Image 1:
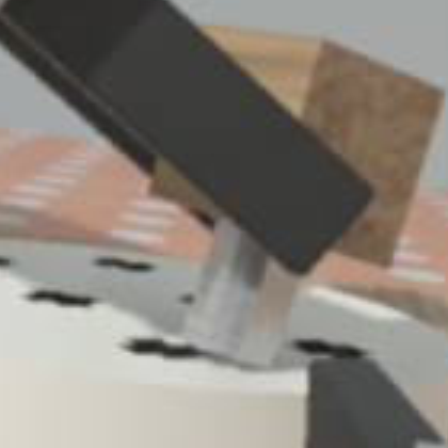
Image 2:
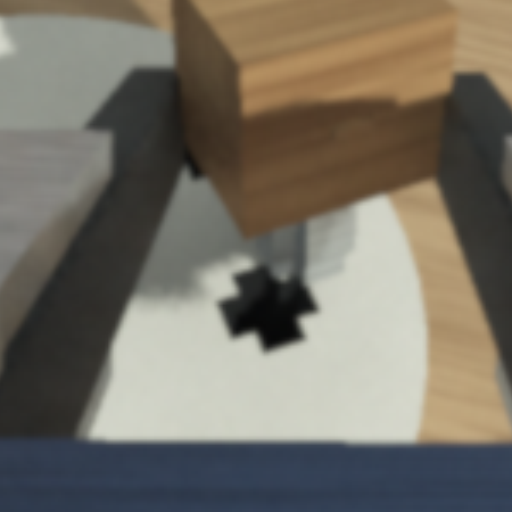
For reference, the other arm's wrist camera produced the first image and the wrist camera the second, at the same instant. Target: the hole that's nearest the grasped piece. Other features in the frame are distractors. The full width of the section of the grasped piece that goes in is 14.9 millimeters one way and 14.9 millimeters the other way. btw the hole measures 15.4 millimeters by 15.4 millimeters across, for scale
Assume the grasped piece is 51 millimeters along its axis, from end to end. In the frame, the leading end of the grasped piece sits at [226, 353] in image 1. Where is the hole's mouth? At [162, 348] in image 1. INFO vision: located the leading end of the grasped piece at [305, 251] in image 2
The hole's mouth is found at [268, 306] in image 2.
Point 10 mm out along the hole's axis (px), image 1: [170, 290]
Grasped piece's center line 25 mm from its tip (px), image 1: [272, 209]
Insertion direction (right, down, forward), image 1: [-0.13, 0.98, 0.15]
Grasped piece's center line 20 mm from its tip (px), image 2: [307, 158]
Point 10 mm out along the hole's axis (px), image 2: [273, 270]
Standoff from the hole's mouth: 0.16 cm
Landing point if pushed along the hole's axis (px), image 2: [304, 257]
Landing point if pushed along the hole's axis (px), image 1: [225, 362]
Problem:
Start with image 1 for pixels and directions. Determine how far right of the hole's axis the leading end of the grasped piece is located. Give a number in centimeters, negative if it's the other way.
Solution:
1.07
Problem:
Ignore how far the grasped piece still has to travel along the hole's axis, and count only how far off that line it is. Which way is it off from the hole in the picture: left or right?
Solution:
Right
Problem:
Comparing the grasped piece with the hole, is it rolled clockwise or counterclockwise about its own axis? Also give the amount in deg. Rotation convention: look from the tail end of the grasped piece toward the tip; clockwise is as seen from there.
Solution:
2.6° counterclockwise
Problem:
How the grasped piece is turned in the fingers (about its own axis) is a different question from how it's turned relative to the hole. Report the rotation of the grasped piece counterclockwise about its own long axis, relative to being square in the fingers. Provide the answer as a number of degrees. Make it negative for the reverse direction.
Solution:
26.2
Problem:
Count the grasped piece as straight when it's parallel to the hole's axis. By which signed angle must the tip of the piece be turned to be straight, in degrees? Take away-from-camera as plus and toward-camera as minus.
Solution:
+6.8°
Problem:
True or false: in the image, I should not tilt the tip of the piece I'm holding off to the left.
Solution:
True
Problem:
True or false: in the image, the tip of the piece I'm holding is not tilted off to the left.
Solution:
False
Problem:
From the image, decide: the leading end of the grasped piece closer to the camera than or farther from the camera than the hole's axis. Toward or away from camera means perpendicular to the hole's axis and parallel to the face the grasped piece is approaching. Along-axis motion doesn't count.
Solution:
Closer
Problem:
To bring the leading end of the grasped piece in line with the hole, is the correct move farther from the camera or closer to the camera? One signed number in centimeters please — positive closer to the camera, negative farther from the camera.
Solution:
-0.39
